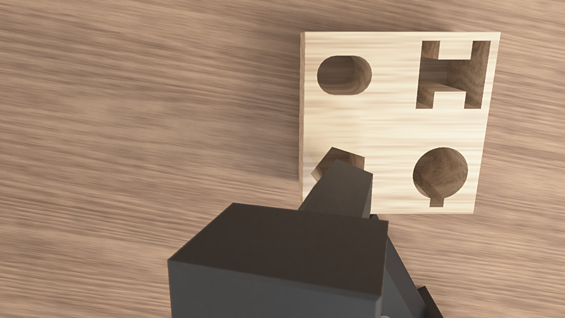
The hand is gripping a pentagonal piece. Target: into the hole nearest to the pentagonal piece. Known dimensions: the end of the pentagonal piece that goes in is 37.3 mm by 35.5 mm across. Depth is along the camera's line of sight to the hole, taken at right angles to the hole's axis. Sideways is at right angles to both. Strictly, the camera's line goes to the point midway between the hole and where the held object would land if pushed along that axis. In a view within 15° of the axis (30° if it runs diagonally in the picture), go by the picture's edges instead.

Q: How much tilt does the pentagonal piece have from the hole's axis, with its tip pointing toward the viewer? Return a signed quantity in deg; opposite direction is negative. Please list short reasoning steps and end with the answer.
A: Tip at (345, 189)
50 mm back along its center line: (330, 222)
If it were straight, that would be at (360, 227)
The difference has a component of 13.4 px toward the viewer
At about 1.86 px/mm, that's 13.4 / 1.86 = 7.2 mm
Its rear end leans asin(7.2 / 50) = 8° that way, so its tip points away from the viewer
So: -8

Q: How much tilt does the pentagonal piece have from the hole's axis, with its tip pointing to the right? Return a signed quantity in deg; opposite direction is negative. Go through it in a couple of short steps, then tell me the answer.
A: Tip at (345, 189)
50 mm back along its center line: (330, 222)
If it were straight, that would be at (360, 227)
The difference has a component of 25.6 px to the left
At about 2.06 px/mm, that's 25.6 / 2.06 = 12.4 mm
Its rear end leans asin(12.4 / 50) = 14° that way, so its tip points to the right
So: 14

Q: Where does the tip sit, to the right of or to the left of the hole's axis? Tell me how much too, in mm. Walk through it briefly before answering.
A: Tip at (345, 189), hole at (340, 173)
Gap along the axis ≈ 30.1 mm
Pushed straight in, it lands at (338, 173)
Its miss has a component of 1.3 px to the left
Scale that way ≈ 1.49 px/mm
Offset = 1.3 / 1.49 = 0.9 mm
So: left, 0.9 mm

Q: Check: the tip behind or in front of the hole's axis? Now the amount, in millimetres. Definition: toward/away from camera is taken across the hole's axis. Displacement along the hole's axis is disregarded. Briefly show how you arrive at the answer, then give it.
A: Tip at (345, 189), hole at (340, 173)
Gap along the axis ≈ 30.1 mm
Pushed straight in, it lands at (338, 173)
Its miss has a component of 0.9 px toward the viewer
Scale that way ≈ 1.39 px/mm
Offset = 0.9 / 1.39 = 0.6 mm
So: in front, 0.6 mm
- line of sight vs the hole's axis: 21 degrees
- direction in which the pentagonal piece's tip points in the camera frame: [0.29, -0.25, 0.93]
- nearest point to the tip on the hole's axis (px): (346, 190)
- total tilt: 17 degrees
